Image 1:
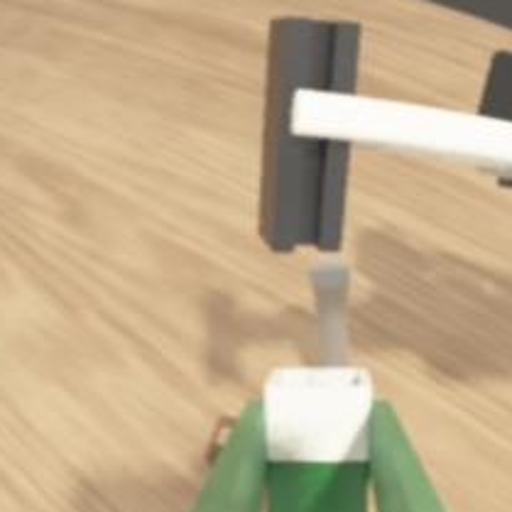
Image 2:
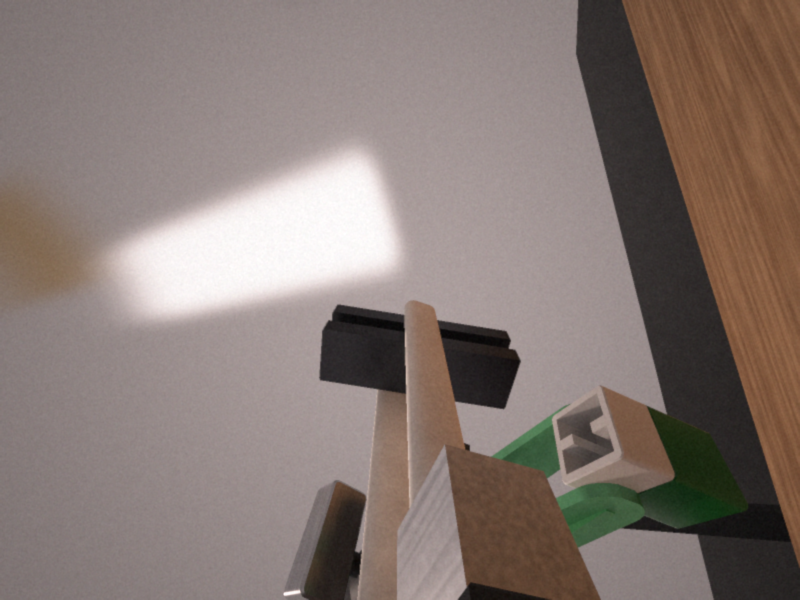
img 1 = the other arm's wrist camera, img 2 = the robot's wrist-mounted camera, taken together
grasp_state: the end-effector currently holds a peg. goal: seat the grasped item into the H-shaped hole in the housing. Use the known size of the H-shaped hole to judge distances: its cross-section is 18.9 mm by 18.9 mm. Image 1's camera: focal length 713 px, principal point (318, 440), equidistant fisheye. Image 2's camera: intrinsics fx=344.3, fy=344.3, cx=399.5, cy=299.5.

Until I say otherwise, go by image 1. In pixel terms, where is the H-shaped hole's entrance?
(319, 377)

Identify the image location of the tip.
(298, 243)

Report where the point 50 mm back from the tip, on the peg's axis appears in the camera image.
(313, 34)

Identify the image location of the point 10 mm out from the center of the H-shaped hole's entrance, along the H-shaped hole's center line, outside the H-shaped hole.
(319, 335)

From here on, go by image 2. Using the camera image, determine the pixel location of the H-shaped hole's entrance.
(581, 433)

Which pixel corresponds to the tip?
(506, 368)

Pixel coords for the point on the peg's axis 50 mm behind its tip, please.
(339, 342)

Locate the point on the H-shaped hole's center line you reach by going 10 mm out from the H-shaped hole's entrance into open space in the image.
(554, 421)

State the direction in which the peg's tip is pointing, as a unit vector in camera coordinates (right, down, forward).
[0.99, 0.16, 0.00]

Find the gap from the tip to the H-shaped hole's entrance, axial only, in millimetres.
31 mm

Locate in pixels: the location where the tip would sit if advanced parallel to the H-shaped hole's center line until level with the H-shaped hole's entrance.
(595, 407)

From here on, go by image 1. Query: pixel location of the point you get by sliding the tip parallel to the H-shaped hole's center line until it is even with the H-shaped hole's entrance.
(298, 371)

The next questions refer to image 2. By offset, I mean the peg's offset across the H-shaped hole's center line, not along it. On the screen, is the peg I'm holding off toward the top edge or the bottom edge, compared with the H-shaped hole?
top

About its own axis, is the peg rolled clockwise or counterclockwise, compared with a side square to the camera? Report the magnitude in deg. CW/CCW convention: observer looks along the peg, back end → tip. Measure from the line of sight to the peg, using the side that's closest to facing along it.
clockwise, 31°

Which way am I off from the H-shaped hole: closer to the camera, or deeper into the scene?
Closer to the camera.

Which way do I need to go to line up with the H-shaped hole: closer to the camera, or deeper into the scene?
Deeper into the scene.

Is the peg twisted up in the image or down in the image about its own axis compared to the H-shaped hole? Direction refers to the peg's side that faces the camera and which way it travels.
up

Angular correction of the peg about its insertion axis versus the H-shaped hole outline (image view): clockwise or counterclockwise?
clockwise

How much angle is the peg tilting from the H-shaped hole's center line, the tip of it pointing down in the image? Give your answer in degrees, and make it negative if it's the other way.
-14

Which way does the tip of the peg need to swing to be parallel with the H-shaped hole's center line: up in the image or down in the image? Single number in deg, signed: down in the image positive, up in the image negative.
14

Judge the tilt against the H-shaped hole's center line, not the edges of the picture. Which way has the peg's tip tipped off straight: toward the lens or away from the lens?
Toward the lens, by 8°.

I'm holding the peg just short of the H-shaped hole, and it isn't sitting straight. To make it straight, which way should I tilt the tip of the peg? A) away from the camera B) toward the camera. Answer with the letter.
A

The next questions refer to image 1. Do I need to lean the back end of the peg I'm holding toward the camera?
No.
